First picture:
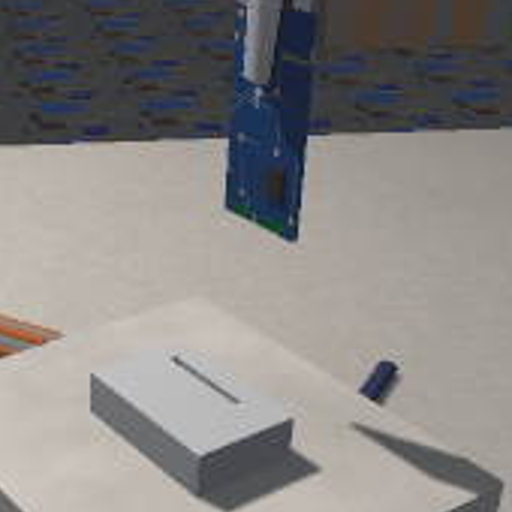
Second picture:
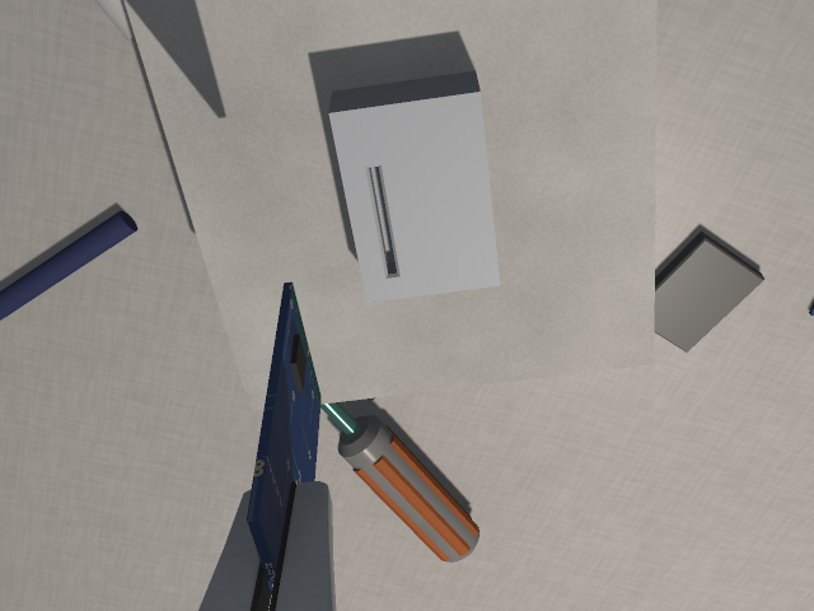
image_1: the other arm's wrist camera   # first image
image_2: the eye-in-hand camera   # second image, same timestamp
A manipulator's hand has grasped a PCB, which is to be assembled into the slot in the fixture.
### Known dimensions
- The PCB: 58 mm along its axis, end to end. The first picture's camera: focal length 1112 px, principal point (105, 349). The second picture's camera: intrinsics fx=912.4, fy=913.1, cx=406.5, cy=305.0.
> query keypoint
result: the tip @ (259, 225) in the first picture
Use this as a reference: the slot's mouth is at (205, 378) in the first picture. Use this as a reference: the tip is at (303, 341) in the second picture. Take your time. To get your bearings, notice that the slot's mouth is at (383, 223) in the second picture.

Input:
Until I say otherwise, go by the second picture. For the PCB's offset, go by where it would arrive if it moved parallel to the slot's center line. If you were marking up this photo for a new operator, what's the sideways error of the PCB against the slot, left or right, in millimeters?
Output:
Left, 14.7 mm

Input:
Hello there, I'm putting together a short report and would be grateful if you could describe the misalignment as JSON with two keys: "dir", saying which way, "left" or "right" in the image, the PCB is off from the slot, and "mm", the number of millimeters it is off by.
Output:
{"dir": "left", "mm": 14.7}

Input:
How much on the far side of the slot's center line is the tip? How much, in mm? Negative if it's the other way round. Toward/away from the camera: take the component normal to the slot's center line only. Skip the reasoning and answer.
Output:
3.6
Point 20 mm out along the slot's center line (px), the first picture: (210, 316)
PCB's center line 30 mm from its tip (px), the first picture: (268, 117)
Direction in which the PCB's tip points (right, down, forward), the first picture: [0.00, 0.86, 0.51]
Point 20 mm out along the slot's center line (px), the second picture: (382, 268)
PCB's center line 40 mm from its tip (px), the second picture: (286, 492)
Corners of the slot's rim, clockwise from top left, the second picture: (368, 169), (378, 167), (397, 274), (388, 275)
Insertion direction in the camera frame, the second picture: [-0.01, -0.55, 0.83]
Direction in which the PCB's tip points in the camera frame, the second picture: [-0.03, -0.55, 0.83]
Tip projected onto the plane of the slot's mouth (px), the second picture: (318, 232)
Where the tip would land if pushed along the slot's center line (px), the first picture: (246, 363)
